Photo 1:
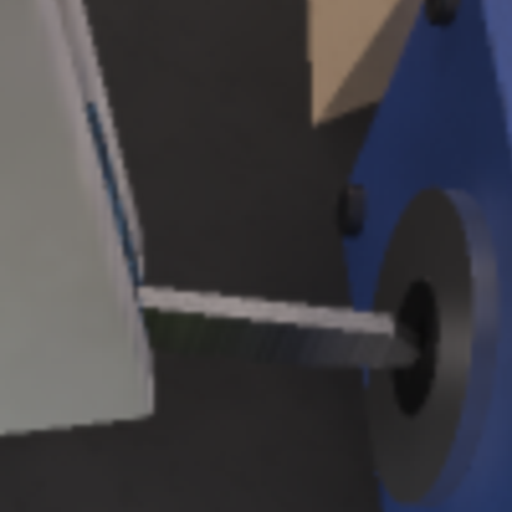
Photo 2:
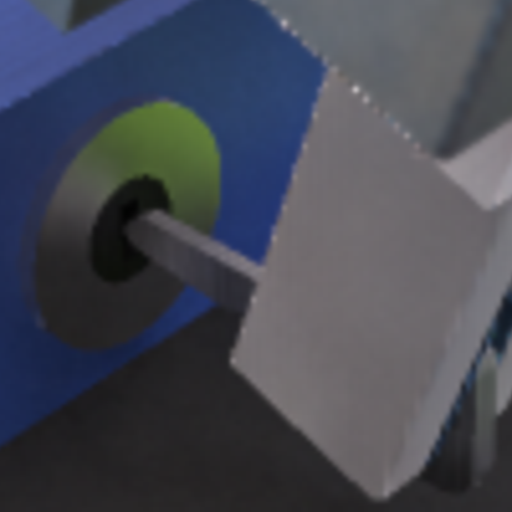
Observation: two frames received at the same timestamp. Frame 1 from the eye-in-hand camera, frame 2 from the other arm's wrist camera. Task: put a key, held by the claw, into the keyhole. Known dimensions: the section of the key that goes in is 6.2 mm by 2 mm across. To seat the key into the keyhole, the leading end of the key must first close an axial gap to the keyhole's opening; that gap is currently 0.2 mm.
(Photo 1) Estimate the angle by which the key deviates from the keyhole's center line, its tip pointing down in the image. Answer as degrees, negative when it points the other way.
0

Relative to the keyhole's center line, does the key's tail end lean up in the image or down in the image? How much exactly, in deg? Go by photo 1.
0 deg
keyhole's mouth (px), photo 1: [415, 348]
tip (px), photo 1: [414, 350]
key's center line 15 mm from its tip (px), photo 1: [250, 332]
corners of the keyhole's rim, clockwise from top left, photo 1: [425, 311], [429, 337], [405, 384], [401, 358]
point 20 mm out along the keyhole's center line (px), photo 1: [193, 326]
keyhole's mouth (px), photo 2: [130, 229]
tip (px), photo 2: [133, 227]
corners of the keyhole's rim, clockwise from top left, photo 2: [118, 208], [137, 196], [141, 250], [123, 262]
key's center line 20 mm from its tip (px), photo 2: [268, 302]
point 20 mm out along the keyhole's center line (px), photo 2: [266, 304]
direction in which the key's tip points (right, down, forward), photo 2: [-0.72, -0.49, 0.49]
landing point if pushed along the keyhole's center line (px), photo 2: [132, 226]
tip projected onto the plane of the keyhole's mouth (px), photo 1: [416, 350]
